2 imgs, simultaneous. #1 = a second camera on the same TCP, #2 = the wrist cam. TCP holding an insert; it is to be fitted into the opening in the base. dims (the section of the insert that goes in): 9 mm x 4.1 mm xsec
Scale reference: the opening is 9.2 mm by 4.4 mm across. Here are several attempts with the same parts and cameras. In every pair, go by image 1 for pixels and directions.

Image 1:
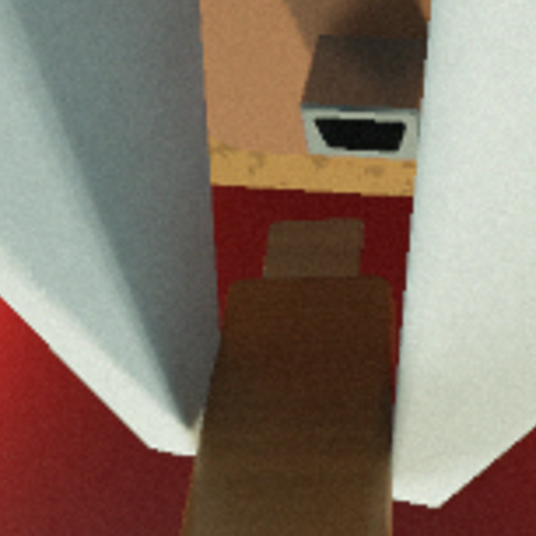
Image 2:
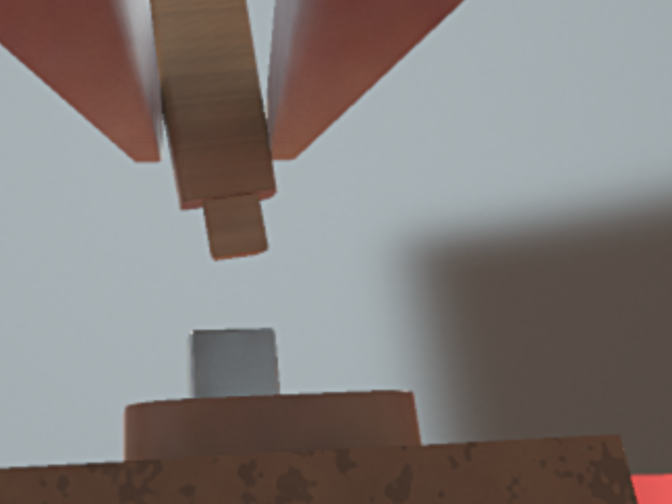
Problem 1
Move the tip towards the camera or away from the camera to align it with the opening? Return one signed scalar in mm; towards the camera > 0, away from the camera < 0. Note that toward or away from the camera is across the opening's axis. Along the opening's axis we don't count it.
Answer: 2.0

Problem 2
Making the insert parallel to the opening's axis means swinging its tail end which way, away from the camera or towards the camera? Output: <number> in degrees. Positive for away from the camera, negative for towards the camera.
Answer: 8
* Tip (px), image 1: (318, 235)
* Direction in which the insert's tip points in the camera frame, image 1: [0.08, -0.81, 0.58]

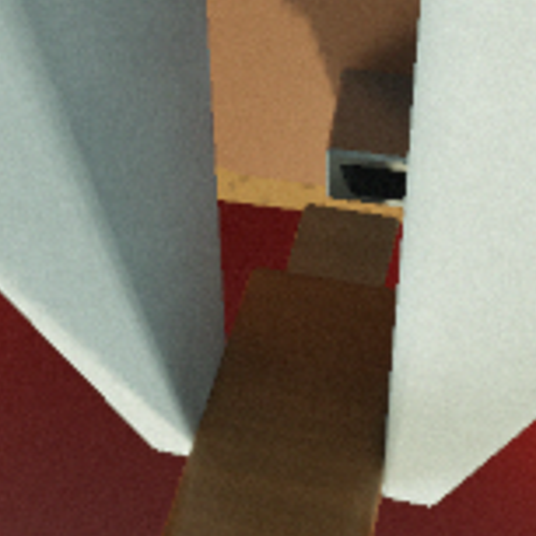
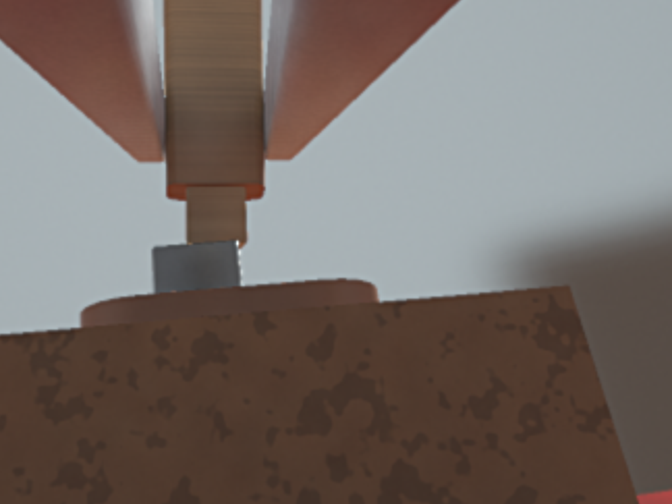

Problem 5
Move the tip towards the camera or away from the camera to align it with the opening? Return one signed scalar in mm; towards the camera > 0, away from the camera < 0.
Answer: 4.4

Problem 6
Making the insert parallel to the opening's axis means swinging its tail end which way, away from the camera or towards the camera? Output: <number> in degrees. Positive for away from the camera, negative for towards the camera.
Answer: 0
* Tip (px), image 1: (352, 223)
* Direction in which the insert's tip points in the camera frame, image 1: [0.23, -0.87, 0.43]

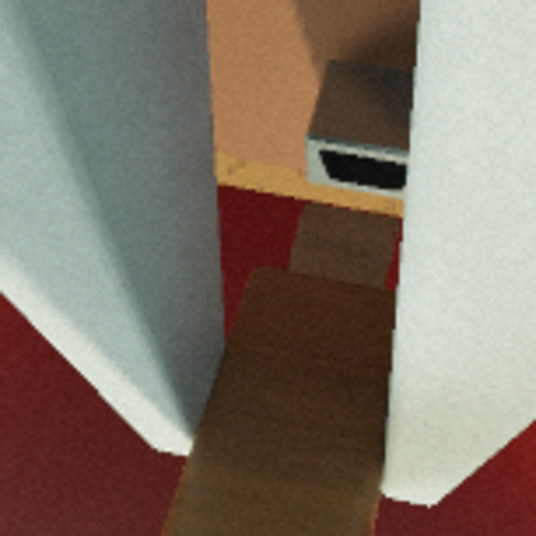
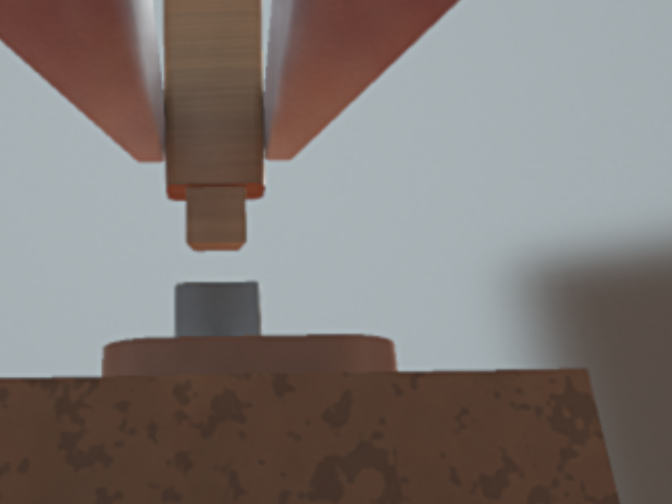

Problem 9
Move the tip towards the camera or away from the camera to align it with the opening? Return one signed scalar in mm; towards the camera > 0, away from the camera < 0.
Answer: 0.0

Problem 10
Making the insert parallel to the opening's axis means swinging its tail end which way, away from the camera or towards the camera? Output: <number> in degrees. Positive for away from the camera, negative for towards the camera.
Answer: 0
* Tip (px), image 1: (352, 222)
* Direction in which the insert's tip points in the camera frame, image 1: [0.23, -0.87, 0.43]

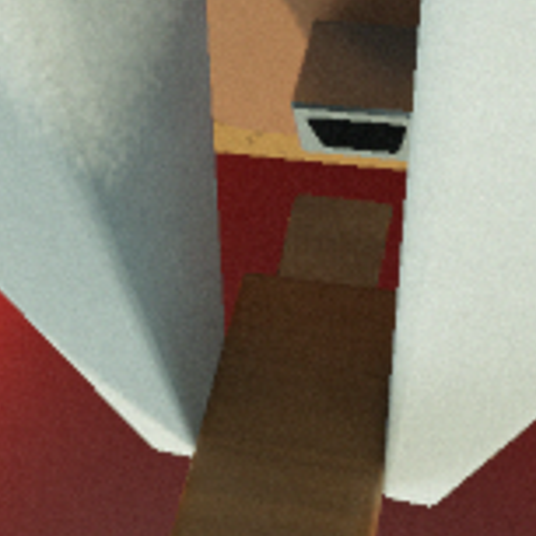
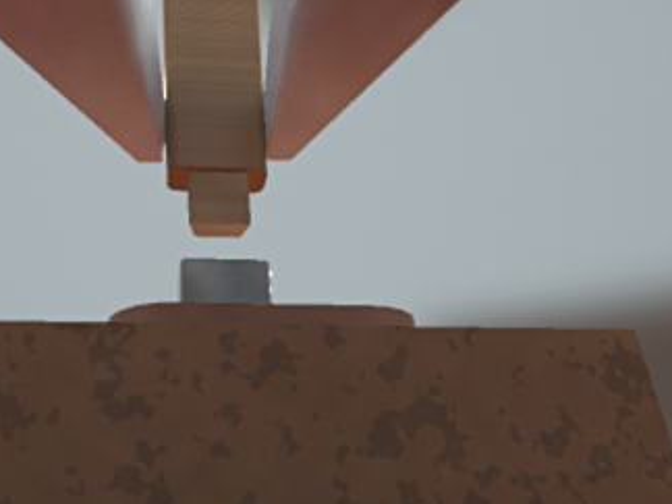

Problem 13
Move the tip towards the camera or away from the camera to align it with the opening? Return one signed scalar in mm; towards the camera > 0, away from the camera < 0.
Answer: 2.1

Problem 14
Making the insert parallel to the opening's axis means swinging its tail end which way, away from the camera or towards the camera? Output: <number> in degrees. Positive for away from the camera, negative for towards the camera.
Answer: -6
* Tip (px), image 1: (346, 209)
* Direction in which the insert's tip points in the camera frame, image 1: [0.21, -0.94, 0.26]

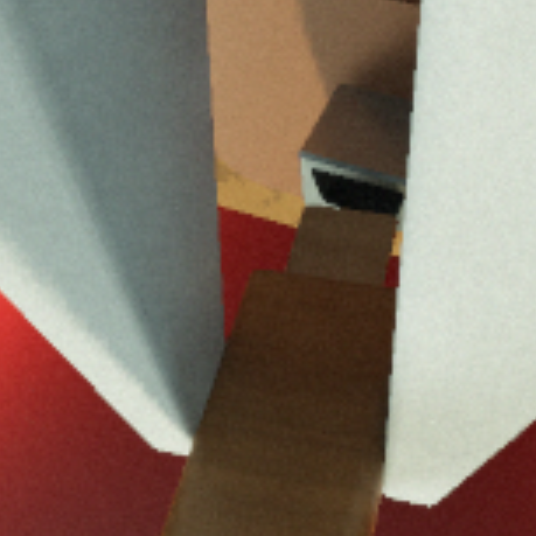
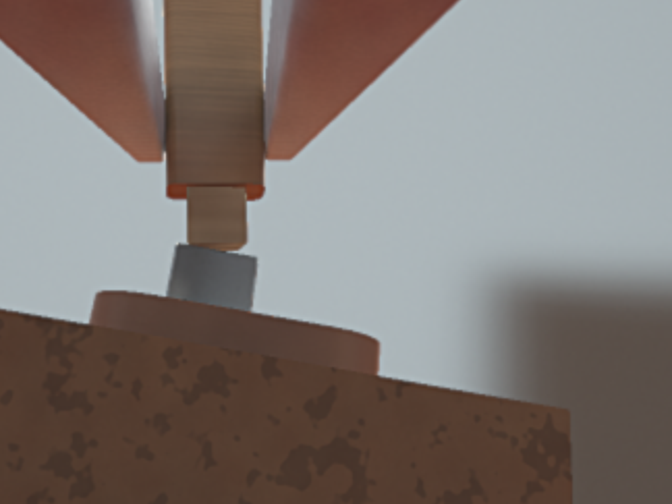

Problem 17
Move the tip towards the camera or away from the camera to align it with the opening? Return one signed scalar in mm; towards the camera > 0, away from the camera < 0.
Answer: 1.7

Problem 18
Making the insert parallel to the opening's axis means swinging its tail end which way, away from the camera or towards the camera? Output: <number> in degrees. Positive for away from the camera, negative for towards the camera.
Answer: 0
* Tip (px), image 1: (352, 222)
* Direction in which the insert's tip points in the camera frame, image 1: [0.23, -0.87, 0.43]

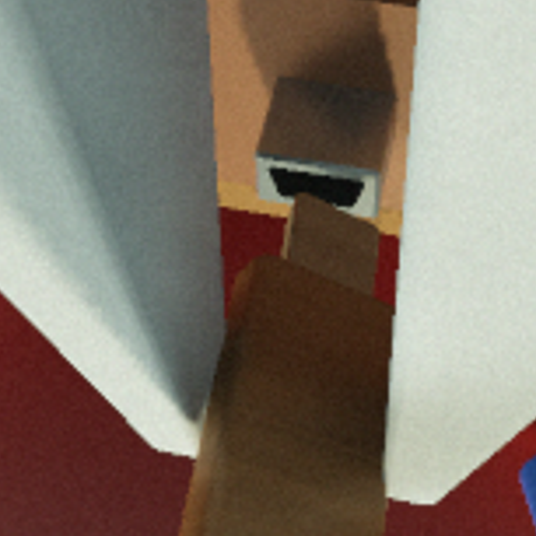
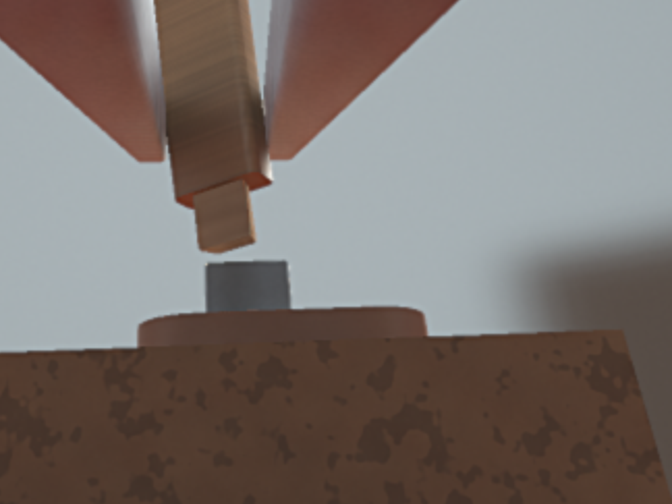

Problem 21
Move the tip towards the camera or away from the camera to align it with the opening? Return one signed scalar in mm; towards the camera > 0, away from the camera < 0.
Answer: -0.4
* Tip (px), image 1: (330, 219)
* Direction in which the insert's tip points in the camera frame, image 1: [0.13, -0.89, 0.44]
